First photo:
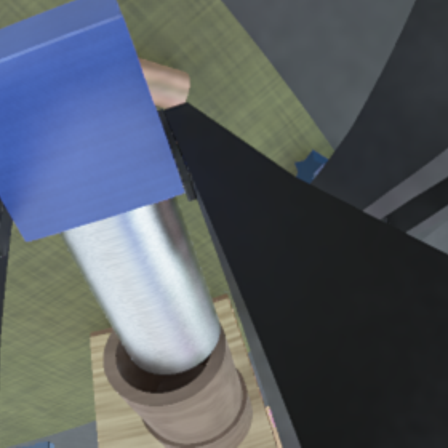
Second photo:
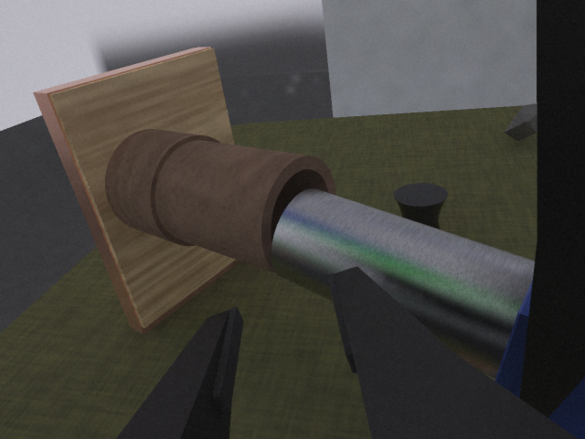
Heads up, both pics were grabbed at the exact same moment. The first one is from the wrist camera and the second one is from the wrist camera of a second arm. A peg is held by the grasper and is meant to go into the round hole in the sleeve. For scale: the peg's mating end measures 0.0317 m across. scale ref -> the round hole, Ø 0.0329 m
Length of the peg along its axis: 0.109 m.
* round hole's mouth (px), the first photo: (162, 349)
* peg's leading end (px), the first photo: (173, 334)
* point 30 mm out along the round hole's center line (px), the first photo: (138, 306)
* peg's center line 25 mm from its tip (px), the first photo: (152, 289)
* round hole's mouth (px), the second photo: (302, 217)
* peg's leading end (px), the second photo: (301, 233)
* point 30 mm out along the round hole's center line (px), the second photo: (382, 236)
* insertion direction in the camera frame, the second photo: [-0.78, -0.20, 0.59]
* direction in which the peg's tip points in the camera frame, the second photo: [-0.80, -0.31, 0.51]
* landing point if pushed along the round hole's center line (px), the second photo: (295, 232)
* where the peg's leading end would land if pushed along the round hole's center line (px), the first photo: (174, 337)

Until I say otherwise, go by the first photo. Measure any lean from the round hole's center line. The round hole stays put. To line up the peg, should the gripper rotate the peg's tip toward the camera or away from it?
Rotate the tip 7° away from the camera.

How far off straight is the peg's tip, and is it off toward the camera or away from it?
7°, toward the camera

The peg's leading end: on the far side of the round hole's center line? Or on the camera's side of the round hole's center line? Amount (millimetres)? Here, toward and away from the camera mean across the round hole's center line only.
2 mm to the far side

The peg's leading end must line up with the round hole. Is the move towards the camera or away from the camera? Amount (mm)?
2 mm towards

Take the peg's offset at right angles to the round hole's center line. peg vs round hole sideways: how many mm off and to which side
5 mm, right

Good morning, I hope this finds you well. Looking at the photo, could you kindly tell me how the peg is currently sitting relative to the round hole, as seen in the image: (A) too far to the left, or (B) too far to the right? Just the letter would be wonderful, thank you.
B
